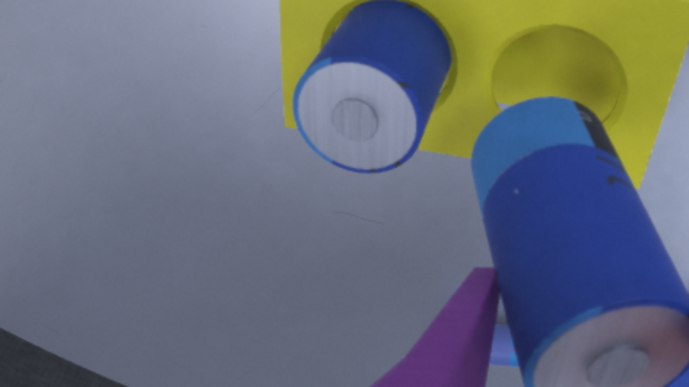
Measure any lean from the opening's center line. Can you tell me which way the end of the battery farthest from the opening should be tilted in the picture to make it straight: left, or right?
Left
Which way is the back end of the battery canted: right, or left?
It's canted right.
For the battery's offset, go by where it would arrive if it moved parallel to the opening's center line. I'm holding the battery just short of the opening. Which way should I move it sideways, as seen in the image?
Right.
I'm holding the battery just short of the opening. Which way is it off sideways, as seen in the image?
Left.
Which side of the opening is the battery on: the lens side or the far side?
the far side
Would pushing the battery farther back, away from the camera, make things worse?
Yes
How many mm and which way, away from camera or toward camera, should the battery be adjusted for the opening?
2.2 mm toward the camera.
